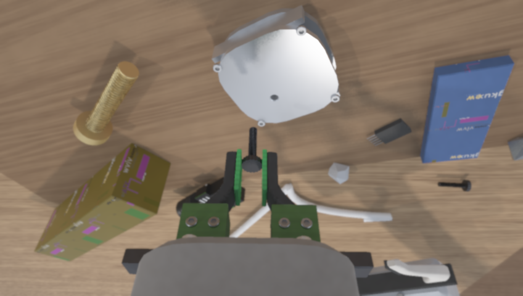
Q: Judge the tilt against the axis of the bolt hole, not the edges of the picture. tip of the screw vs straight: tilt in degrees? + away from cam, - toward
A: +4°

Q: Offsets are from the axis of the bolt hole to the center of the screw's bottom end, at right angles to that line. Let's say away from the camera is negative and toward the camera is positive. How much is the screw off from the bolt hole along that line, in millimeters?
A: +3.4 mm

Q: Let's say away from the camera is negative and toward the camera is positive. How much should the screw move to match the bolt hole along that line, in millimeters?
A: -3.4 mm

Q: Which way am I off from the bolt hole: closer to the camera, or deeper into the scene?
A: Closer to the camera.

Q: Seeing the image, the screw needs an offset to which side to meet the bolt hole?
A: The right

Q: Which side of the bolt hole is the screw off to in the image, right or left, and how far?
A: Left, 9.9 mm

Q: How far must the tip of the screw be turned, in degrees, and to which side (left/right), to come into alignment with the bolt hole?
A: 2 degrees, right

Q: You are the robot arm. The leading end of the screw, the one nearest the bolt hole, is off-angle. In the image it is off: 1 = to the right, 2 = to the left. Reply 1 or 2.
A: 2

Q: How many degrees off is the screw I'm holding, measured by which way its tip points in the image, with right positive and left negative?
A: -2°
